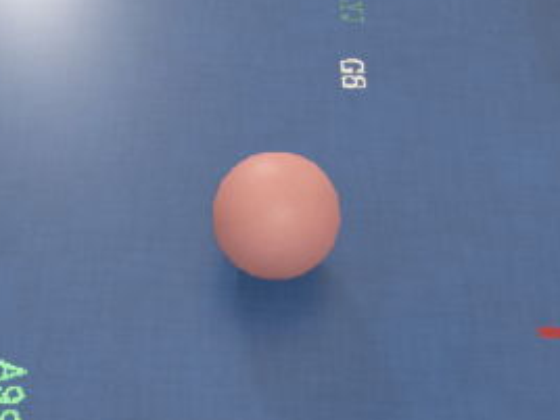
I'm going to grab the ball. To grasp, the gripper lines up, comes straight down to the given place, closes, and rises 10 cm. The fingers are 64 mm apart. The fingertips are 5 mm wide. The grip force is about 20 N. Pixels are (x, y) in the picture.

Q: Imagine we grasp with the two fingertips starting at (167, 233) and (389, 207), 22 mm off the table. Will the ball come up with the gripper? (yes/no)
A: yes
